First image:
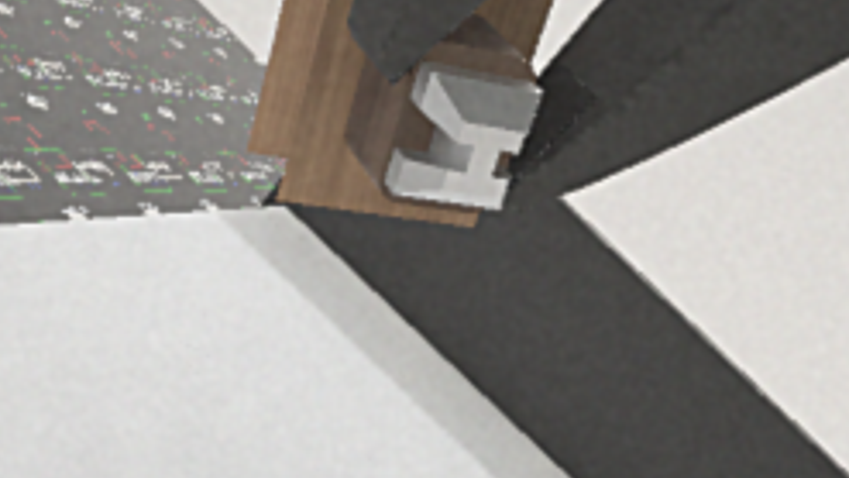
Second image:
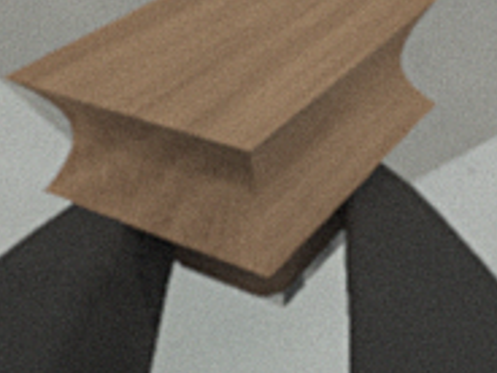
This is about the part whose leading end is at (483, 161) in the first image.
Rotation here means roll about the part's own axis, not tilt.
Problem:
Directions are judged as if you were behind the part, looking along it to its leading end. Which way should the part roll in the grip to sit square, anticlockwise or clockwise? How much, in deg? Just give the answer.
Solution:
31.3° anticlockwise
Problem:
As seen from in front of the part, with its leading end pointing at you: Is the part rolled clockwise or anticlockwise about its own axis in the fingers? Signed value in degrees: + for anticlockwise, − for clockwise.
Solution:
+31.3
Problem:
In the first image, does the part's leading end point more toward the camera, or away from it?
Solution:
Toward
